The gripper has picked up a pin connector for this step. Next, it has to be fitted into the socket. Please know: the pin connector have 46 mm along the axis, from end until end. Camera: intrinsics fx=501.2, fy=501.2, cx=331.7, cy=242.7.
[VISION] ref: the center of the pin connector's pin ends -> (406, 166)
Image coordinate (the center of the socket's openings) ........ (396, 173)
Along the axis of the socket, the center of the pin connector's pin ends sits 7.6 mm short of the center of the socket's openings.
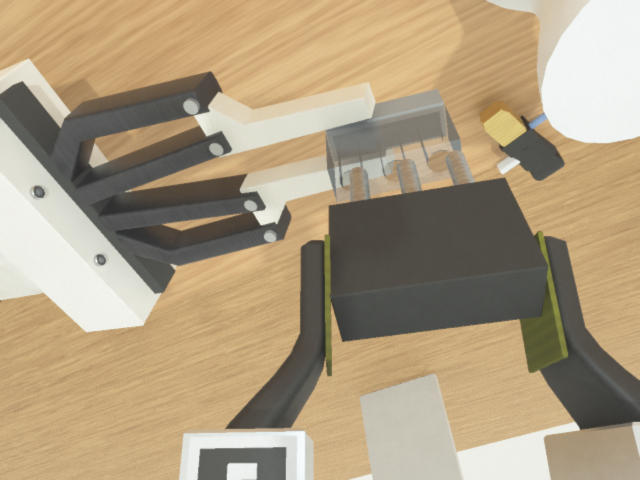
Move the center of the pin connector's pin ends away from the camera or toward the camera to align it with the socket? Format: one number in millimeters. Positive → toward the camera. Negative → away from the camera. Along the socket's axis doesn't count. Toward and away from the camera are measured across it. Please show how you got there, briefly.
Tip at (406, 166), socket at (396, 173)
Gap along the axis ≈ 7.6 mm
Pushed straight in, it lands at (401, 151)
Its miss has a component of 19.7 px toward the camera
Scale that way ≈ 3.21 px/mm
Offset = 19.7 / 3.21 = 6.1 mm
Answer: -6.1
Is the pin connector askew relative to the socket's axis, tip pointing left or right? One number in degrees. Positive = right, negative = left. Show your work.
Tip at (406, 166)
30 mm back along its center line: (424, 246)
If it were straight, that would be at (427, 246)
The difference has a component of 2.9 px left
At about 5.02 px/mm, that's 2.9 / 5.02 = 0.6 mm
Its rear end leans asin(0.6 / 30) = 1° that way, so its tip points right
Answer: +1
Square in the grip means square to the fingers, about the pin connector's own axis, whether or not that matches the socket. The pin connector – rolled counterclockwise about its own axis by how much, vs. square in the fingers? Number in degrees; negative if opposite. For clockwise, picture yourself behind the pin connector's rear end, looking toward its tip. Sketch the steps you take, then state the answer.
Across its tip, its midline runs from (349, 176) to (463, 157)
Square in the fingers, that would run from (349, 167) to (463, 166)
So it's rolled about 10° counterclockwise
Answer: +10
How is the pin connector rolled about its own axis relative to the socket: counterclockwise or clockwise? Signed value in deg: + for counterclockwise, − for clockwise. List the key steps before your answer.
Across its tip, its midline runs from (349, 176) to (463, 157)
Matched to the socket, that would run from (350, 178) to (463, 154)
So it's rolled about 3° clockwise
Answer: -3
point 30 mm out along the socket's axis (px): (413, 246)
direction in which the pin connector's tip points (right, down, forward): [-0.01, -0.65, 0.76]
